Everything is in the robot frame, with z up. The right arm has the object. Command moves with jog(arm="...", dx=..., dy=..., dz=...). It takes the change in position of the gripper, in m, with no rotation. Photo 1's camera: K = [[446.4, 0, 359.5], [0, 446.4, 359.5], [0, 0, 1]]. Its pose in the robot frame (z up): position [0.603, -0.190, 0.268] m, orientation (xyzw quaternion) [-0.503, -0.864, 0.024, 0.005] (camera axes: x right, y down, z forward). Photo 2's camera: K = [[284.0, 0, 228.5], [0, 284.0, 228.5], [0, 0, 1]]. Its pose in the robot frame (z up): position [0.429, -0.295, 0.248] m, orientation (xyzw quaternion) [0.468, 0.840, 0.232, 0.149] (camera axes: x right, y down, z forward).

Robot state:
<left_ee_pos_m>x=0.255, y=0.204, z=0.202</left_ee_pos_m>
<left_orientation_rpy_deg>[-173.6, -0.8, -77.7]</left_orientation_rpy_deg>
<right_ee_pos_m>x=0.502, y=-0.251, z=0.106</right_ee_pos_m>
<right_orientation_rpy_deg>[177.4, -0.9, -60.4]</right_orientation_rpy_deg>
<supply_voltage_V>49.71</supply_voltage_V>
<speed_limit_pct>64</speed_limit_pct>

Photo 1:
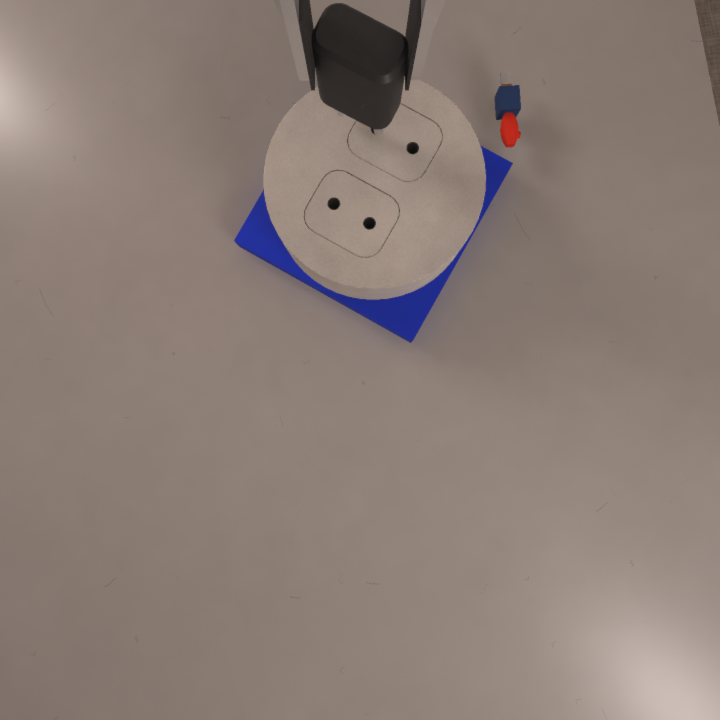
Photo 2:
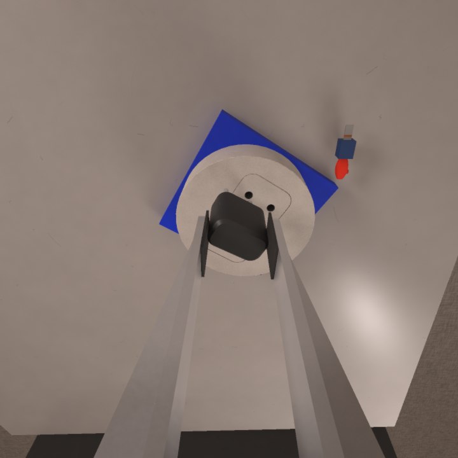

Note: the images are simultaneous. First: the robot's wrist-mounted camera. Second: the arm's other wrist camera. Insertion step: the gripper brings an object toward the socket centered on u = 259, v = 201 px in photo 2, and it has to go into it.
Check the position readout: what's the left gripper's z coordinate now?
0.202 m
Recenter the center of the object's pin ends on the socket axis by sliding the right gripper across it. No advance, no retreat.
jog(arm="right", dx=-0.003, dy=0.017, dz=0.000)
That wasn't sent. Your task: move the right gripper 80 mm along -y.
jog(arm="right", dx=0.000, dy=-0.080, dz=0.000)
